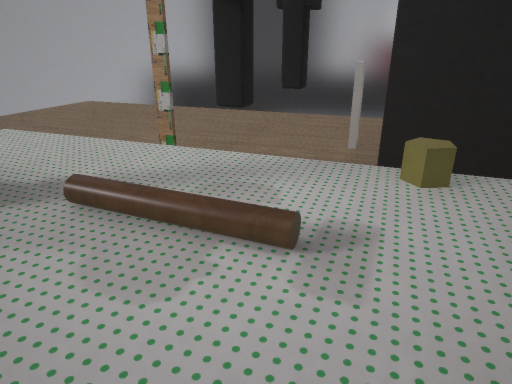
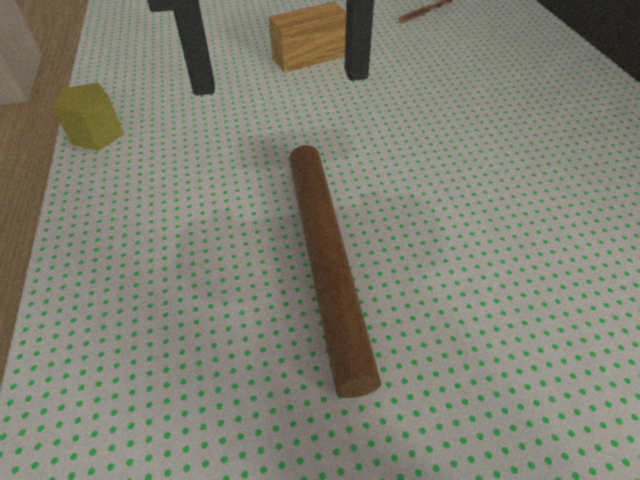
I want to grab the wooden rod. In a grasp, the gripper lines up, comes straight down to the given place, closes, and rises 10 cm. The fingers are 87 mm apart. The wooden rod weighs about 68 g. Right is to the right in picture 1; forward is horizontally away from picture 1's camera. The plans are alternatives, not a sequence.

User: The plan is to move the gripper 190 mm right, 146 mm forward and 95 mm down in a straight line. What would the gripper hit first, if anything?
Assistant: The pentagonal plastic block

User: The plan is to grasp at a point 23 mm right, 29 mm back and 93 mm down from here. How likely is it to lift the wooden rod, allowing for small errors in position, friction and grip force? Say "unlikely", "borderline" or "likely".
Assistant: borderline

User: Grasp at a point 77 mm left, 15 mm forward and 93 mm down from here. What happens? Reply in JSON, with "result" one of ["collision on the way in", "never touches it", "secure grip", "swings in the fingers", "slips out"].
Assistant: {"result": "secure grip"}

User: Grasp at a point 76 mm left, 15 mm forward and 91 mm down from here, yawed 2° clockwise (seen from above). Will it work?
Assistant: Yes

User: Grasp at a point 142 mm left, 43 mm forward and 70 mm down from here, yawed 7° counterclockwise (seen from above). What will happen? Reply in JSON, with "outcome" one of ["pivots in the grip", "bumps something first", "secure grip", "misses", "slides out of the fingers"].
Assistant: {"outcome": "misses"}

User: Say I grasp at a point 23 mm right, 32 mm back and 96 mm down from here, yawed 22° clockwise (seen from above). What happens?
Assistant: A finger catches its edge, and pushes it aside.
